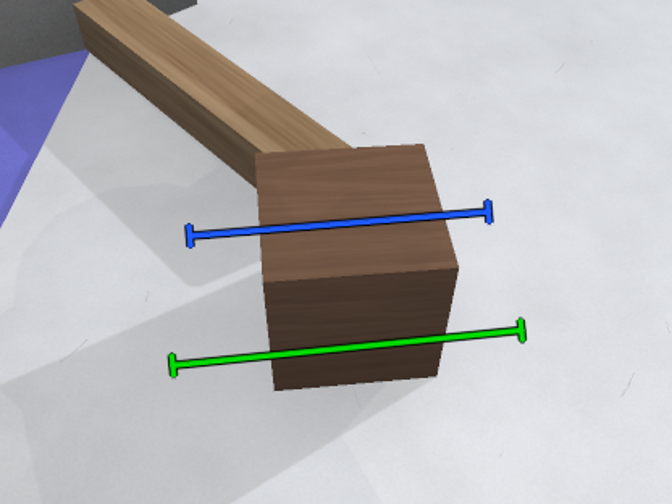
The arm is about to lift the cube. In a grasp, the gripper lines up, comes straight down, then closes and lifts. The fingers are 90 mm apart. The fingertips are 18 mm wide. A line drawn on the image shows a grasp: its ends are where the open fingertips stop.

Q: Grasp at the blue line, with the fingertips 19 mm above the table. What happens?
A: It's held firmly, and lifts cleanly.
